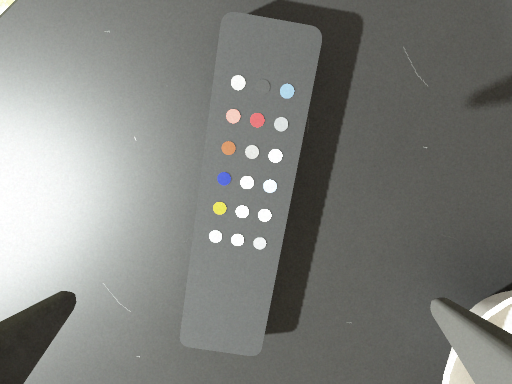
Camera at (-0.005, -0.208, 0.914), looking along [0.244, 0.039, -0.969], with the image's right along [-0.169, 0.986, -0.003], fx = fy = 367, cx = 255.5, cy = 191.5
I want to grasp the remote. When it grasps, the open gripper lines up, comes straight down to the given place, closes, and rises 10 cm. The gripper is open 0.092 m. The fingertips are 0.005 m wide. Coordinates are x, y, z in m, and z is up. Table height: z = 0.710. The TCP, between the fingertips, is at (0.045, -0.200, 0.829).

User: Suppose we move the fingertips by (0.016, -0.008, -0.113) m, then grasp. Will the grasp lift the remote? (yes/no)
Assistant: yes

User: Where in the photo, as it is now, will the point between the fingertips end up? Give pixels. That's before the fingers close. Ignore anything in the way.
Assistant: (237, 216)

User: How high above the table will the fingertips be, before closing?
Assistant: 0.006 m
